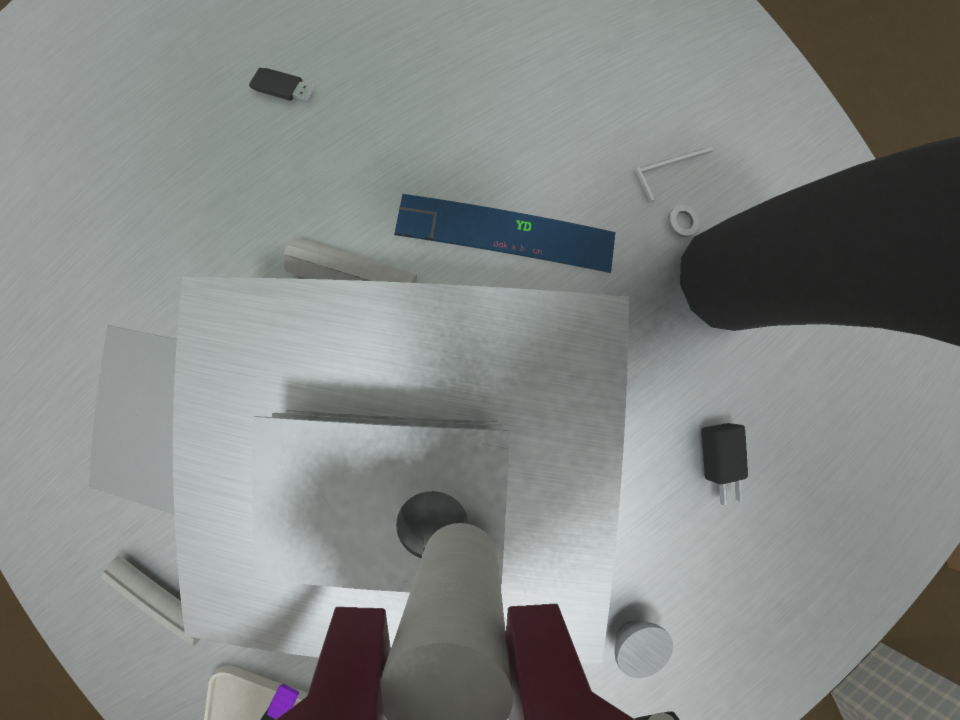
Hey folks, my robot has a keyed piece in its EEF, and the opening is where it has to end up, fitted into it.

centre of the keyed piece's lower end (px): (460, 558)
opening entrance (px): (432, 526)
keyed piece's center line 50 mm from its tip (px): (453, 625)
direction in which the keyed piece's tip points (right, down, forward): [0.00, 0.05, 1.00]
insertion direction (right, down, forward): [-0.07, 0.04, 1.00]
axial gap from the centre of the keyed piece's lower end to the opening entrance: 7.9 mm
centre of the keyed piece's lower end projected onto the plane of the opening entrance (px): (459, 550)
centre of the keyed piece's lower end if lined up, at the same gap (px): (432, 533)

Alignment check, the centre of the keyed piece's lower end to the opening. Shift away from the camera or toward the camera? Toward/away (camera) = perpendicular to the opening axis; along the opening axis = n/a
toward

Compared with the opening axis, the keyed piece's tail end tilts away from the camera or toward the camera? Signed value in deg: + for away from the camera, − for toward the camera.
-1

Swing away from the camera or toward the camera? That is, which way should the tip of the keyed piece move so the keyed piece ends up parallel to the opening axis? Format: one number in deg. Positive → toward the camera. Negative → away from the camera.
+1

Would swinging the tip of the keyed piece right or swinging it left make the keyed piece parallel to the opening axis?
left

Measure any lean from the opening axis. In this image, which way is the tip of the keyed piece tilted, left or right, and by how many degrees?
Right, 4 degrees

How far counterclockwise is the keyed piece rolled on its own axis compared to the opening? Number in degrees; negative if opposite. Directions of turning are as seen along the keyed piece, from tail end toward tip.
+3

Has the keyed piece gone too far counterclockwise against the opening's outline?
Yes

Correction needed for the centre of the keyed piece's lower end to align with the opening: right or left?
left

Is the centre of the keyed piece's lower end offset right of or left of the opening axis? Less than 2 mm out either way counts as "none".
right
